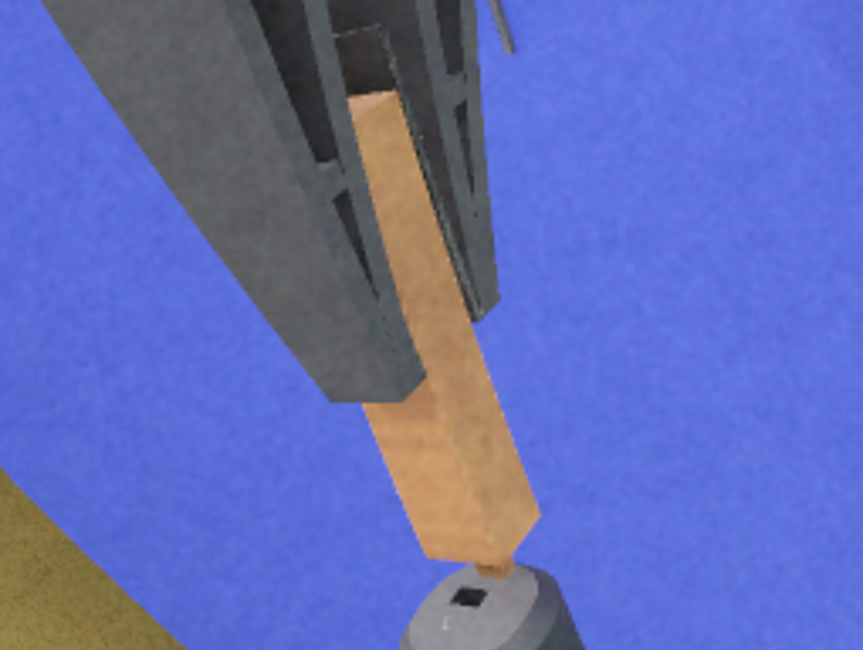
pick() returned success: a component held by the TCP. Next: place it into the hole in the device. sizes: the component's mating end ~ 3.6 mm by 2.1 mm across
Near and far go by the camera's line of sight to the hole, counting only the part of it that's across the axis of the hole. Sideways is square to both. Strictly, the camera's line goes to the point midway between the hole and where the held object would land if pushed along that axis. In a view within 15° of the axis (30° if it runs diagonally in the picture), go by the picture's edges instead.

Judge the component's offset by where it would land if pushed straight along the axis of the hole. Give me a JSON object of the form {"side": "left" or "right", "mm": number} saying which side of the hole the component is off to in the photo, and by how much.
{"side": "right", "mm": 4}
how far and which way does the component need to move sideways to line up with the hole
4 mm left
